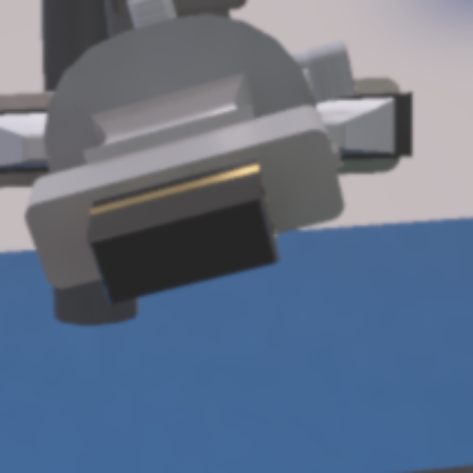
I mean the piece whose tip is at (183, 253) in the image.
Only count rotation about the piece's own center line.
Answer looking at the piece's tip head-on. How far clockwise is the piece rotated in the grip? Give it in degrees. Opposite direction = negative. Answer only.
-13

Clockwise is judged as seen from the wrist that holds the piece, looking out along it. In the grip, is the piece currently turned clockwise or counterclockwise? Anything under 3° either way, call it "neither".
clockwise

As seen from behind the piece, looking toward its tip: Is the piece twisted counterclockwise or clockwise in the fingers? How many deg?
13° clockwise

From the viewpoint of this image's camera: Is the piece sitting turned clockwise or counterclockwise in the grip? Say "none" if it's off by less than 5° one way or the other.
counterclockwise

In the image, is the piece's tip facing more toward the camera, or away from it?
toward
